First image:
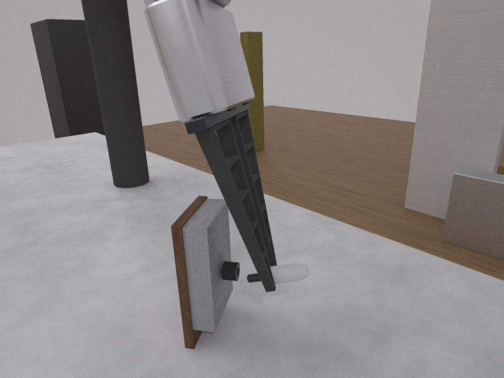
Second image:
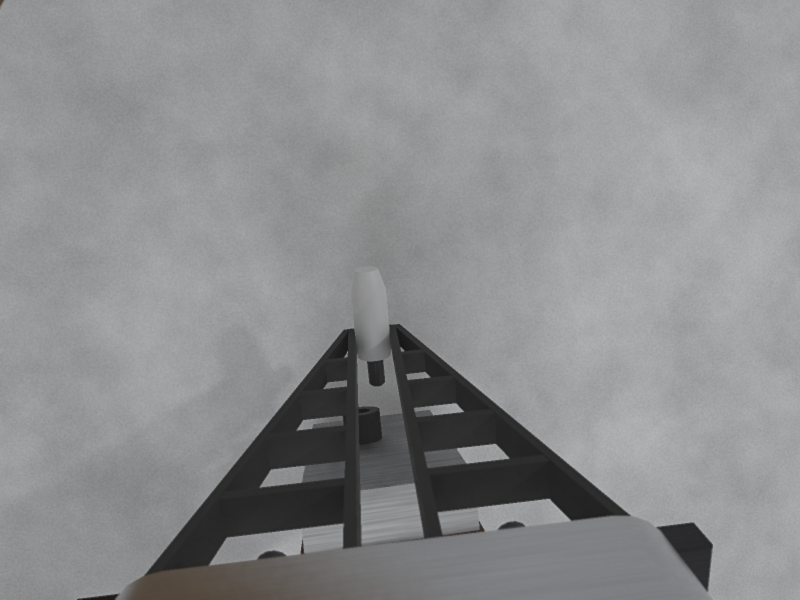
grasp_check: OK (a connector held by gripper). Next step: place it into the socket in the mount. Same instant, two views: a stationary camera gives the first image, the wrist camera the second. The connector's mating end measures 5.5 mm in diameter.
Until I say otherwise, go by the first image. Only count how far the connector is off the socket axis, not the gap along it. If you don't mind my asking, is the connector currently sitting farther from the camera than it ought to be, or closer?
closer
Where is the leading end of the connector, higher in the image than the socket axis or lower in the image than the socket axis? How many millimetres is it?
lower, 4.0 mm
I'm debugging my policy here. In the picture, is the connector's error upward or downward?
Downward
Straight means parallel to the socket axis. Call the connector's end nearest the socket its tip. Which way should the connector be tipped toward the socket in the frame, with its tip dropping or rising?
rising
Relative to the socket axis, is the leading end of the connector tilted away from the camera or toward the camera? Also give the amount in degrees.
away, 8 deg
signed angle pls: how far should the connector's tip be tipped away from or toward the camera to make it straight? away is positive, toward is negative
-8°
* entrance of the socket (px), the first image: [237, 271]
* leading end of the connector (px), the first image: [247, 278]
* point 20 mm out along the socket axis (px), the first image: [266, 274]
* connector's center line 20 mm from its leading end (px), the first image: [276, 274]
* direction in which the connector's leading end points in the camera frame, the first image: [-0.94, 0.20, 0.27]
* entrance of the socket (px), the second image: [360, 411]
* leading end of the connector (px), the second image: [377, 384]
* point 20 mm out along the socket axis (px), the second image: [355, 352]
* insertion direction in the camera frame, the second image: [0.10, 0.99, 0.05]
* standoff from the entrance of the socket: 8.5 mm
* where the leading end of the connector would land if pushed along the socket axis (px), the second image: [379, 408]
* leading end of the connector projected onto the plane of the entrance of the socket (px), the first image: [235, 277]
